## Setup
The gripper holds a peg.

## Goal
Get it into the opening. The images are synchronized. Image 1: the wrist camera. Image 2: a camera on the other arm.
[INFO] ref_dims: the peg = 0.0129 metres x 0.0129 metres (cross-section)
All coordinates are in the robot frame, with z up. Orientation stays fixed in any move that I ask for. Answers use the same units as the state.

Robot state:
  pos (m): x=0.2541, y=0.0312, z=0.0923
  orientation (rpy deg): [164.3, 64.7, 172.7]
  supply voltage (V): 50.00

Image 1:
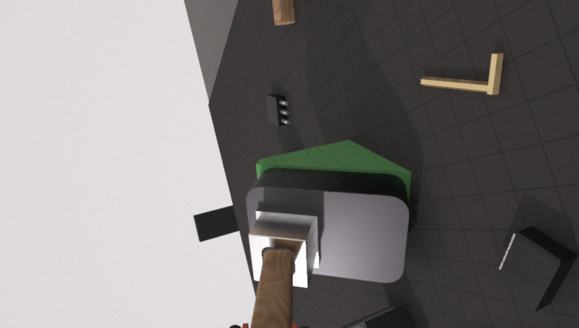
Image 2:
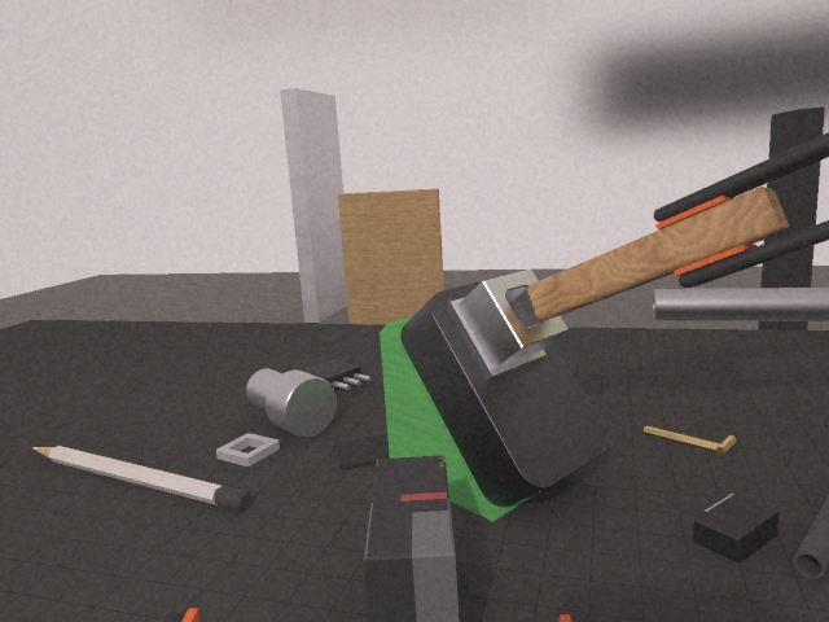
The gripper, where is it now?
x=0.2541, y=0.0312, z=0.0923
